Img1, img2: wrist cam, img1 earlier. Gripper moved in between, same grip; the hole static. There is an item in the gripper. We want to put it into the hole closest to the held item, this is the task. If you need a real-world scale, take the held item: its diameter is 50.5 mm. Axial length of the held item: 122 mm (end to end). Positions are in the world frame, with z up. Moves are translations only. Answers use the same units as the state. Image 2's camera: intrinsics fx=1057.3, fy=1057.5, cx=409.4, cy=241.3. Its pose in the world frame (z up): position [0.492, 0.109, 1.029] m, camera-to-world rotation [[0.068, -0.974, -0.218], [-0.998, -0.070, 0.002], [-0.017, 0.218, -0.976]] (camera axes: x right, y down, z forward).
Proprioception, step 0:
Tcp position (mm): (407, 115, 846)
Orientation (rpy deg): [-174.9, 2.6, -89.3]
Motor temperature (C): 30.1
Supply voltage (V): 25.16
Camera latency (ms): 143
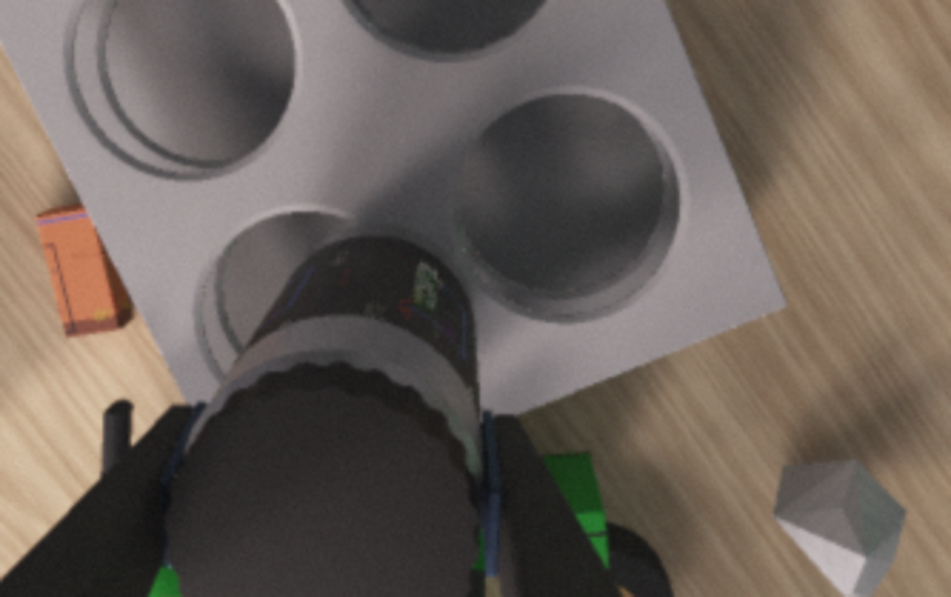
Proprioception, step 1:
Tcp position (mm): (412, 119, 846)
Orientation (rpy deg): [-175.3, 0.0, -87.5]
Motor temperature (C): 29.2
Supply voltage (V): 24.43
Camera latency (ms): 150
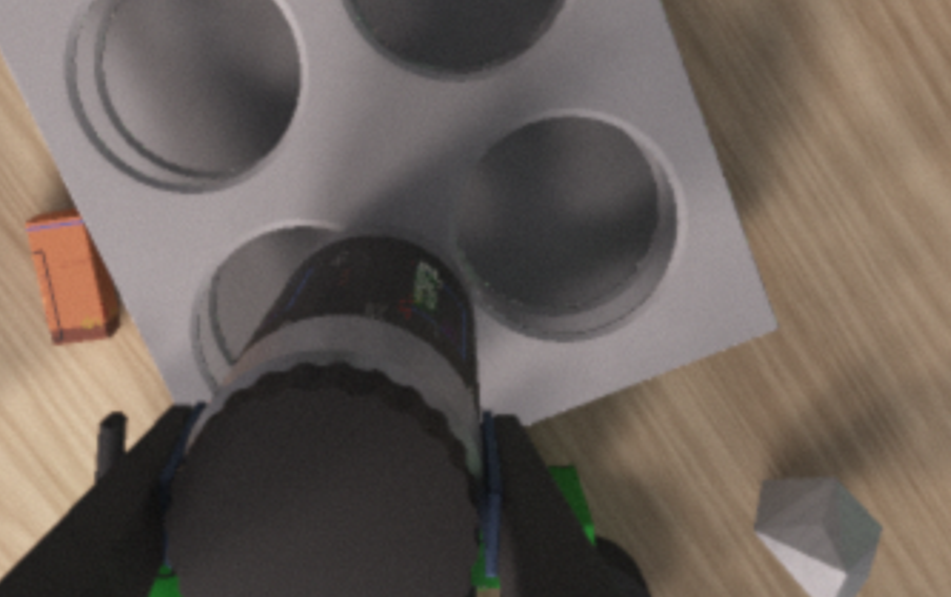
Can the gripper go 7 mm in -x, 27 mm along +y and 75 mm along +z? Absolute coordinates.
(405, 146, 921)
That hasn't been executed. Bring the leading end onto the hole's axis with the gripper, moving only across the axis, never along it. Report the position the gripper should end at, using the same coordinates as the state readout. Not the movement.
(405, 138, 846)
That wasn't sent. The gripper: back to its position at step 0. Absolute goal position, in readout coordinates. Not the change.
(407, 115, 846)
